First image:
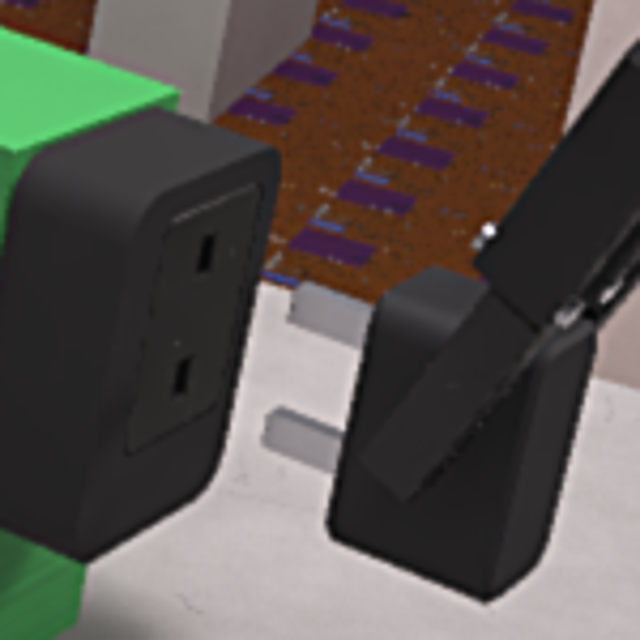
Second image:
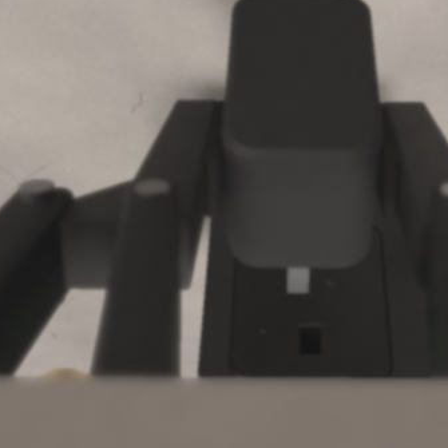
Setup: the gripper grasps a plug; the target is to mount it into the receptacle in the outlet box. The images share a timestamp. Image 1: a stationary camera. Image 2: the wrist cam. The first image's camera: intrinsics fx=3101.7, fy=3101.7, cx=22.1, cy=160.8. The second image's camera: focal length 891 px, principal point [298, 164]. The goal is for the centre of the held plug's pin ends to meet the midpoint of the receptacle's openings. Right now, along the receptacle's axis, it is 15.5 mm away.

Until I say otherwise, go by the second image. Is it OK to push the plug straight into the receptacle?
No. Shift the plug 3.1 mm right and 3.1 mm to the near side. Then guide it straight in.
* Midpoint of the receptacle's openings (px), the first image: [194, 318]
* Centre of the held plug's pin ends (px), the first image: [282, 363]
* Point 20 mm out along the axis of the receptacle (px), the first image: [301, 359]
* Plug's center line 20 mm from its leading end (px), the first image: [392, 406]
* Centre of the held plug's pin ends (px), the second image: [297, 238]
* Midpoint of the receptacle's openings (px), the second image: [310, 295]
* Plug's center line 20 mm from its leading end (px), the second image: [299, 171]
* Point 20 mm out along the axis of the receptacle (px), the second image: [312, 236]
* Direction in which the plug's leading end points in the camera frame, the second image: [-0.02, 0.70, 0.72]
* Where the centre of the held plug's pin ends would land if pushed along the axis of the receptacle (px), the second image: [296, 283]
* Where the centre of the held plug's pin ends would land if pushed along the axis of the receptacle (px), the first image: [199, 331]
